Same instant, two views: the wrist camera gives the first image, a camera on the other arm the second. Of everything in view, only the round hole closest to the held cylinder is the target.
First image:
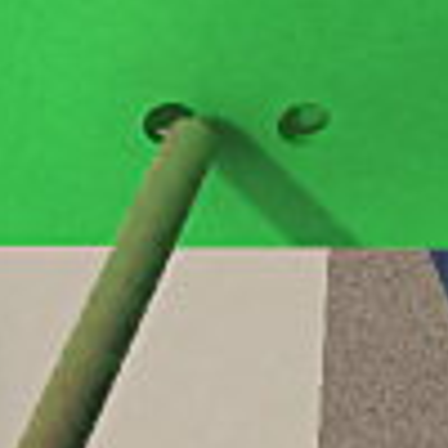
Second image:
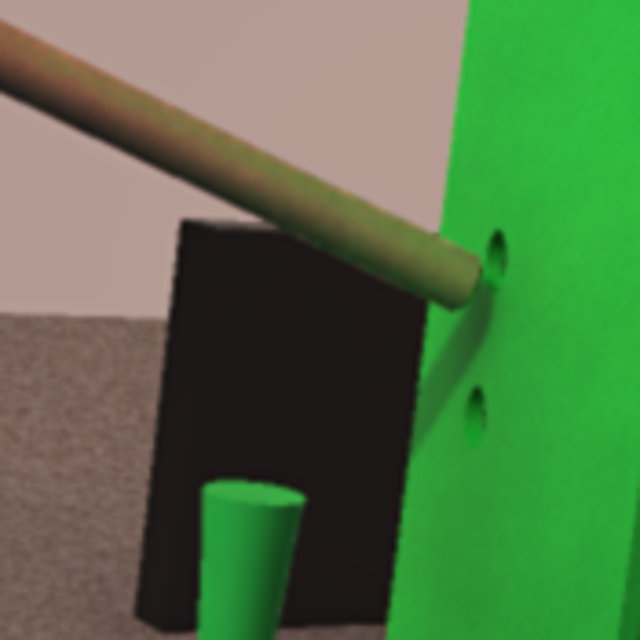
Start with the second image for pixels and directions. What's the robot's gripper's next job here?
Tilt the held cylinder's rear end 20 degrees down in the image and 2 degrees away from the camera, pivoting on its tip. Move the held cylinder 2.2 mm up in the image. Then slide it straight in.
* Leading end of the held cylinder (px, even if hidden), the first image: [194, 136]
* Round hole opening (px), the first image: [170, 124]
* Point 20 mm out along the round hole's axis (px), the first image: [182, 273]
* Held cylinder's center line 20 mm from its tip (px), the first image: [129, 278]
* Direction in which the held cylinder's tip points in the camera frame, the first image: [0.34, -0.54, 0.77]
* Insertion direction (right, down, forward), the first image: [0.00, -0.57, 0.82]
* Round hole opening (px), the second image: [495, 261]
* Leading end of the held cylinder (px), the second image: [469, 286]
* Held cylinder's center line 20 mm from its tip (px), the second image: [248, 178]
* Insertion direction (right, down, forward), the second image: [0.94, 0.08, 0.33]
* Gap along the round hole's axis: 1.9 mm
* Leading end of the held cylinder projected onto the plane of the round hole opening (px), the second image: [492, 288]
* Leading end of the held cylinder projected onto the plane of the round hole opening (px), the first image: [193, 123]
